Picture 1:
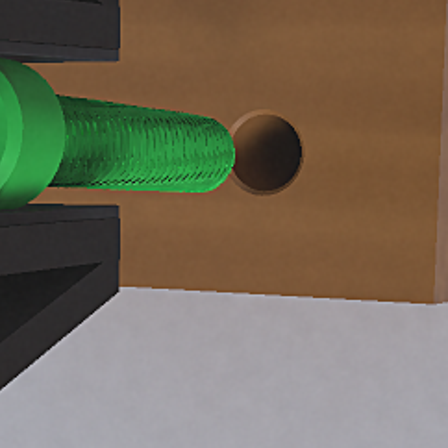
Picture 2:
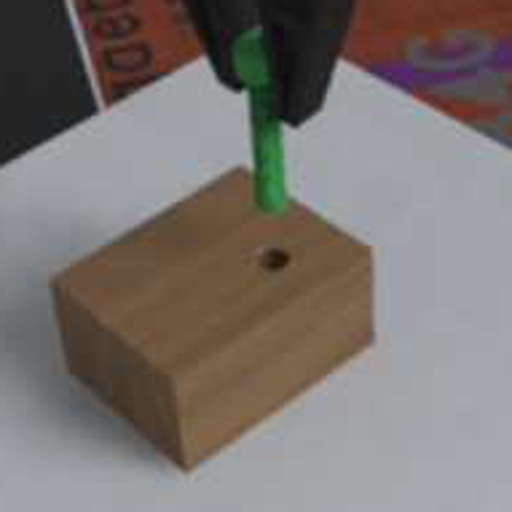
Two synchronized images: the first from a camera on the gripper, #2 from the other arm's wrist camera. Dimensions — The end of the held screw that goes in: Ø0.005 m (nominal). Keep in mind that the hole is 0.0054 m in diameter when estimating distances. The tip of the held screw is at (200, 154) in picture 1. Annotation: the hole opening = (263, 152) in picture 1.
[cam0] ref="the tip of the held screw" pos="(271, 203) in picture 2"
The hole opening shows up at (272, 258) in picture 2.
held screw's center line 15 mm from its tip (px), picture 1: (91, 144)
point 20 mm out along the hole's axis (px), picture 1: (138, 139)
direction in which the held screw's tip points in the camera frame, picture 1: [0.25, 0.05, 0.97]
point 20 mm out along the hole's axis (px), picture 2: (264, 160)
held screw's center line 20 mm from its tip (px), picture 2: (264, 99)
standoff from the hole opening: 11 mm
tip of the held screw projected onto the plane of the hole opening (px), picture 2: (275, 258)
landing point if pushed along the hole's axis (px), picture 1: (267, 160)

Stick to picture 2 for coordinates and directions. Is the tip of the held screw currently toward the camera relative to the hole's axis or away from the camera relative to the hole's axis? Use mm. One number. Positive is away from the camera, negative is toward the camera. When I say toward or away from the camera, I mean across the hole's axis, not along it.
0

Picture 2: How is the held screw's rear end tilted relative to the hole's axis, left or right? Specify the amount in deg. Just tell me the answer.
0.0°

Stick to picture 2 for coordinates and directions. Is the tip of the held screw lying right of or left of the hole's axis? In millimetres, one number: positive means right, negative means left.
1

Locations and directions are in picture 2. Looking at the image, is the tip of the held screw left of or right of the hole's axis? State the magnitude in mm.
1 mm right

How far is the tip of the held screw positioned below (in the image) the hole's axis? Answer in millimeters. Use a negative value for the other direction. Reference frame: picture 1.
1
